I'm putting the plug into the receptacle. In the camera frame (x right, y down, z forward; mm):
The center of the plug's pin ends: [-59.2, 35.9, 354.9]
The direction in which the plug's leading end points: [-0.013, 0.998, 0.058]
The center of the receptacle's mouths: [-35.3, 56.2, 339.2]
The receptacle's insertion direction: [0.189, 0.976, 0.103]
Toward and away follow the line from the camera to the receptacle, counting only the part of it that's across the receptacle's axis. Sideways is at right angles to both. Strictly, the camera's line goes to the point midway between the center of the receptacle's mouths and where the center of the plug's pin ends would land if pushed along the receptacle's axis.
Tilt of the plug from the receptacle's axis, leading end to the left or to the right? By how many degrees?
left, 12°
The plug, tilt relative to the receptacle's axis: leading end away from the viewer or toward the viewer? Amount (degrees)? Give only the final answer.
toward, 1°
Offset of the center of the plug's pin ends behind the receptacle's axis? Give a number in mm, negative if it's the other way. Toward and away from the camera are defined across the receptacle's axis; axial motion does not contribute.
21.0
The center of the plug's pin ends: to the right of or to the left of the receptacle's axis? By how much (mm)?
left, 16.5 mm
